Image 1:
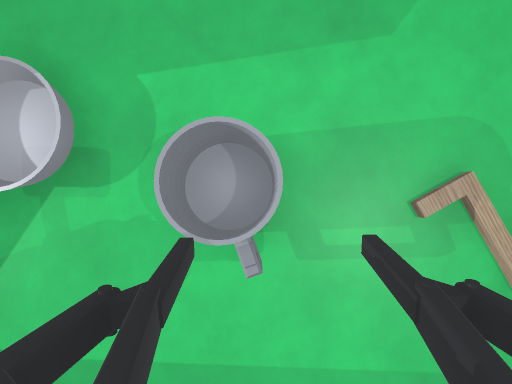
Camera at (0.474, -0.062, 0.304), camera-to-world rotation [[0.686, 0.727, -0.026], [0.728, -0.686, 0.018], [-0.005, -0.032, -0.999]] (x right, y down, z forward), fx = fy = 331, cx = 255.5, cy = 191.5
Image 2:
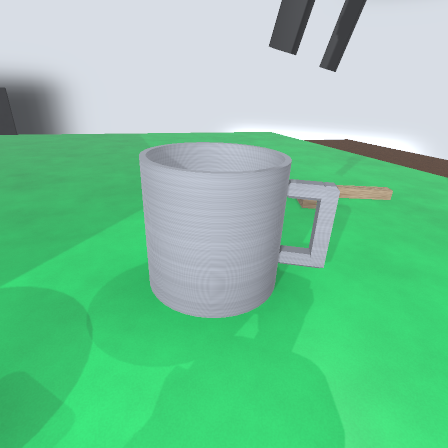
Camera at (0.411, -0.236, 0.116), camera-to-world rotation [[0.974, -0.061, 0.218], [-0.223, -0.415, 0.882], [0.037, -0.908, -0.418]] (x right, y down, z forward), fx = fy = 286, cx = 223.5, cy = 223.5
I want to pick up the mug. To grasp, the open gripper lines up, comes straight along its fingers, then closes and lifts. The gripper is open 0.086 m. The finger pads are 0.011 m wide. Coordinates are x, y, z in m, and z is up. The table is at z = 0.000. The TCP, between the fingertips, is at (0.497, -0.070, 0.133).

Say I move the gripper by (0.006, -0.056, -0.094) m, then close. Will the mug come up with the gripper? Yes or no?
No

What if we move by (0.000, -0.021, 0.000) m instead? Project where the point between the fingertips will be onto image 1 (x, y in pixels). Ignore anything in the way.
(248, 273)

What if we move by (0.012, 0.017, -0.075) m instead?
(299, 228)

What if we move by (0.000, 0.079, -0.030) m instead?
(369, 149)

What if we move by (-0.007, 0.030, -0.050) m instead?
(298, 196)

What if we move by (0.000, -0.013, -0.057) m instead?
(259, 248)

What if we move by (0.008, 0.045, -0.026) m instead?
(339, 197)

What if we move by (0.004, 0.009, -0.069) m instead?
(285, 229)

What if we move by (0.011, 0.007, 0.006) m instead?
(304, 253)
